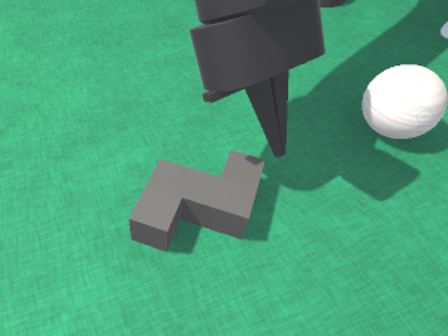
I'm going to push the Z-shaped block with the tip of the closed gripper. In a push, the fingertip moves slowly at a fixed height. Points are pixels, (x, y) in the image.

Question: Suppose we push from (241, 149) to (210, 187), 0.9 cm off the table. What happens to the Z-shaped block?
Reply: It slides along with almost no turn.
